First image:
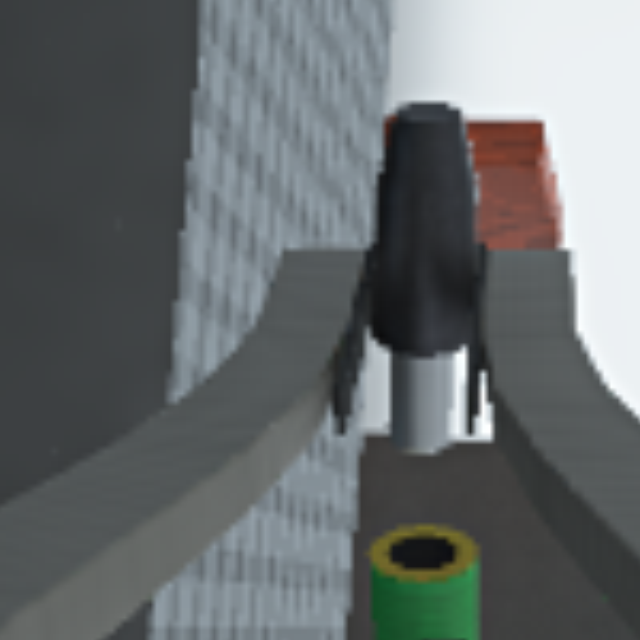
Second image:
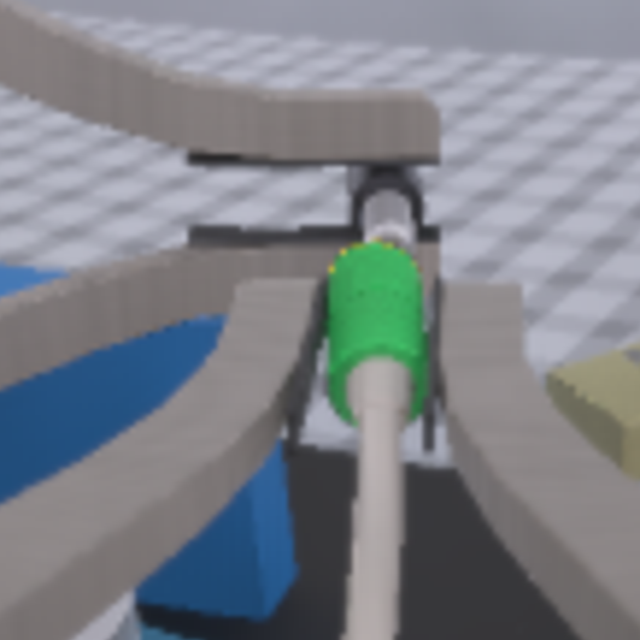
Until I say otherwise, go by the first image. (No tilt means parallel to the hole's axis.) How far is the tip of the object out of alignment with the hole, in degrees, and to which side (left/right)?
2 degrees, left

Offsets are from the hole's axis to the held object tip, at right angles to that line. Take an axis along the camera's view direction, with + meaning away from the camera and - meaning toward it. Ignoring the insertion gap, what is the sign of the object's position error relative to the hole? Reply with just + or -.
+

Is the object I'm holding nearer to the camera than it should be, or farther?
It's farther than it should be.

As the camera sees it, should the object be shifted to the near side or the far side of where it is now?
the near side
